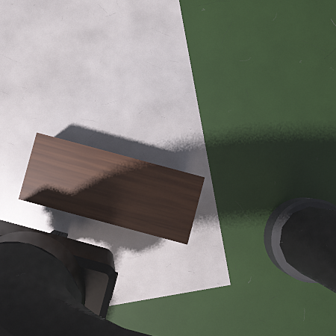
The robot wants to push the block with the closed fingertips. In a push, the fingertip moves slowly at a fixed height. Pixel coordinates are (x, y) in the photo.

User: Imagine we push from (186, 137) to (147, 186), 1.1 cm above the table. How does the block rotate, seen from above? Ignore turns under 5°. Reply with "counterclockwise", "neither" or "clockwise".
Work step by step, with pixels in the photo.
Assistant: In the photo, it goes mostly down.
The center of mass is at (110, 186).
The push's line passes right of the center of mass.
Pushing down, right of the center of mass, turns it clockwise.
Answer: clockwise
